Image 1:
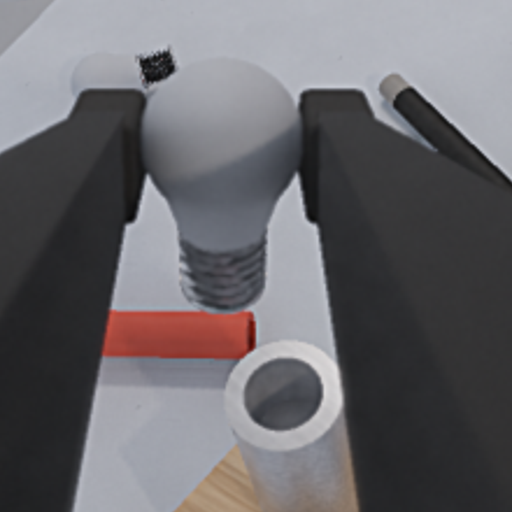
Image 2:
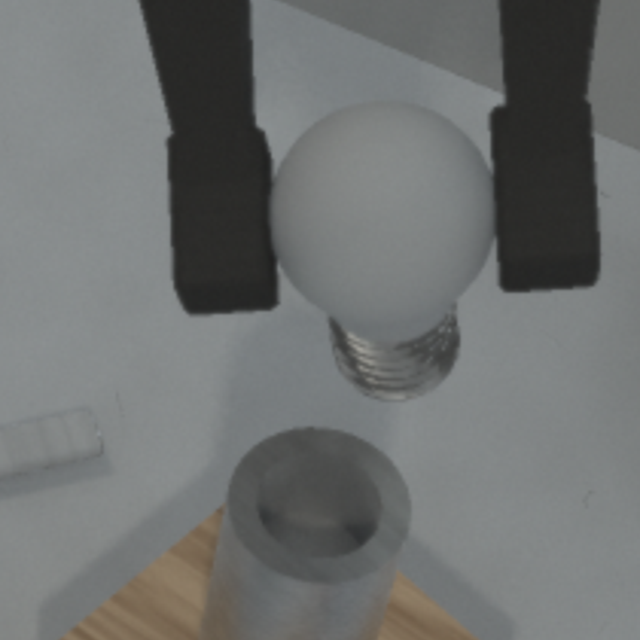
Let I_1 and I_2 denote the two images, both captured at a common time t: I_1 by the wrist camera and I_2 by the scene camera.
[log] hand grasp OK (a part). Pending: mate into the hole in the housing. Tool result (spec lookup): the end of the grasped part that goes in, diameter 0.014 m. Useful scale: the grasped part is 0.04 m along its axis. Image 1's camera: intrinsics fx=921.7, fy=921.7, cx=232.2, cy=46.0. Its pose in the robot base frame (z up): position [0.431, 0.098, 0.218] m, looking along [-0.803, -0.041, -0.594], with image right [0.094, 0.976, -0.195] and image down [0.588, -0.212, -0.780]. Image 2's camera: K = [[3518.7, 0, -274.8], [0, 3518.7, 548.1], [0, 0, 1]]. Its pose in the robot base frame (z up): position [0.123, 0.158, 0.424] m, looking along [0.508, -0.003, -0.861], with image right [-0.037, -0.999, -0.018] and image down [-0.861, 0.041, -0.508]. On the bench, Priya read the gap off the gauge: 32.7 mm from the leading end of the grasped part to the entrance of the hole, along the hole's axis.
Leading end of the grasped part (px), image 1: (223, 283)
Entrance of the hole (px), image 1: (283, 392)
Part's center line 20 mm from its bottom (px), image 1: (222, 186)
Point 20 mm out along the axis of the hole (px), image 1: (263, 325)
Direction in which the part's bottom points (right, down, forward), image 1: [0.00, 0.85, 0.53]
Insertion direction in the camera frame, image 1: [0.19, 0.78, 0.59]
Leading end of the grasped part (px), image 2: (396, 348)
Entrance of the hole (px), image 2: (319, 504)
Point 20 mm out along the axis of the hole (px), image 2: (341, 412)
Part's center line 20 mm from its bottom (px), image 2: (386, 257)
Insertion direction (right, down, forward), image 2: [0.02, 0.51, 0.86]
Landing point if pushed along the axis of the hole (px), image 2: (355, 503)
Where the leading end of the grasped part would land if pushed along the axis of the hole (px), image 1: (259, 397)
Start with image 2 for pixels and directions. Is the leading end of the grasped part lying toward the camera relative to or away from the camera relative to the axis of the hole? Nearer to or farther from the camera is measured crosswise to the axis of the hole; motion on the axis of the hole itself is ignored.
Away
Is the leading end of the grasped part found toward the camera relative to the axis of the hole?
No
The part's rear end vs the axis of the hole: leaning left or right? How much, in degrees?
Left, 10°
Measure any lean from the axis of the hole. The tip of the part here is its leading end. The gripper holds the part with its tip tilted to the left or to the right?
The tip is tilted to the right.
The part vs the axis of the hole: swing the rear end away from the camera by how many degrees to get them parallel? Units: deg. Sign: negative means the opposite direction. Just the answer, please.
+8
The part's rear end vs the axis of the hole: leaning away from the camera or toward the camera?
Toward
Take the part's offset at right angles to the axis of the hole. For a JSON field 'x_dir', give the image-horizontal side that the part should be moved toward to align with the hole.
left
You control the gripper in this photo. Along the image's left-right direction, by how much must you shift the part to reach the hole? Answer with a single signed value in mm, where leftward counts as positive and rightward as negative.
+4.0 mm
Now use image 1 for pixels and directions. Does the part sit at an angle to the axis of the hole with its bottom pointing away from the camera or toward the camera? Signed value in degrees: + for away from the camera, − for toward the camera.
-2
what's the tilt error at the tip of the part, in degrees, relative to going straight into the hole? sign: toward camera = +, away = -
+2°
